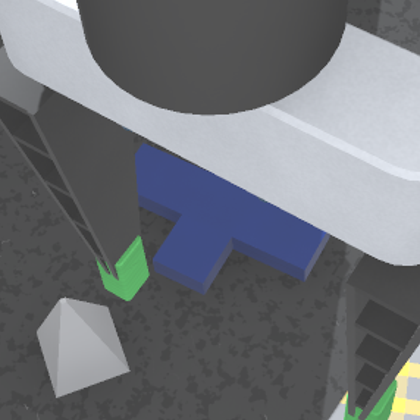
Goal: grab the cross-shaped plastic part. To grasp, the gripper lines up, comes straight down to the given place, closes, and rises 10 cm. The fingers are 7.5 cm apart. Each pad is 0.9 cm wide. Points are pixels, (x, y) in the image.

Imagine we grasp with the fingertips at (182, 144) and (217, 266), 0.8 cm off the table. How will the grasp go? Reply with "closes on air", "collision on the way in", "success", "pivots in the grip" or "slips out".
collision on the way in
